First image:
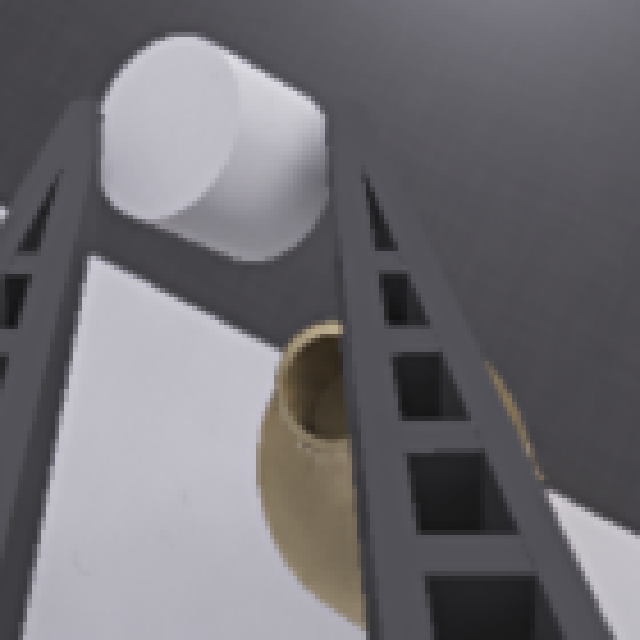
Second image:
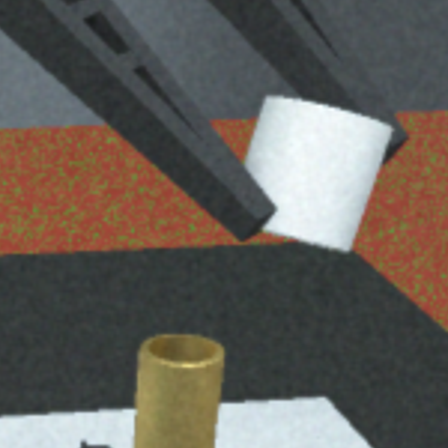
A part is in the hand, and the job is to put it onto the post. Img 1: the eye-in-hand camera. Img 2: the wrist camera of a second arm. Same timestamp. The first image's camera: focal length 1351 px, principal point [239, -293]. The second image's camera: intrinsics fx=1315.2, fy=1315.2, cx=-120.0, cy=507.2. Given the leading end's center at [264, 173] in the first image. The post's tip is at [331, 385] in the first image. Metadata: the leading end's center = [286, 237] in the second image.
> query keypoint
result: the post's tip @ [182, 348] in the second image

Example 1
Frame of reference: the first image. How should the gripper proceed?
Swing the part's tail end 20.9° right and 2.0° toward the top of the picture, pivoting on its leading end. Move the part 2.5 mm right and 16.4 mm toward the bottom of the picture. Then push it straight on.
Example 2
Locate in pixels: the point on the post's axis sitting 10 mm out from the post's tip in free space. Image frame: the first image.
[314, 363]
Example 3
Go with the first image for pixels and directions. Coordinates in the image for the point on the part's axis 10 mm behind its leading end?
[211, 147]
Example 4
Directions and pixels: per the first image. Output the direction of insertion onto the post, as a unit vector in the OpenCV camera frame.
[0.24, 0.62, 0.75]
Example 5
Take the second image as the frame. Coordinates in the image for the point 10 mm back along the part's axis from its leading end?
[309, 169]
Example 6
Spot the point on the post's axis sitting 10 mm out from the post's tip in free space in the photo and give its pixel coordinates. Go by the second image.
[187, 290]
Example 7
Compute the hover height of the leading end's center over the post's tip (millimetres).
22.3
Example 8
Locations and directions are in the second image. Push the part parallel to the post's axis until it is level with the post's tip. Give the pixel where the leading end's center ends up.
[269, 377]
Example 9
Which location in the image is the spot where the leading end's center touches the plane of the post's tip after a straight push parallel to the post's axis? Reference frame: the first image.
[305, 239]
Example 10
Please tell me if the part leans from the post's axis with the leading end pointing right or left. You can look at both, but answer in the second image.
left
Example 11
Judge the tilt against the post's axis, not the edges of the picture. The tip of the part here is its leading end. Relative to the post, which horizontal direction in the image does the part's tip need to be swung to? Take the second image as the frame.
Right
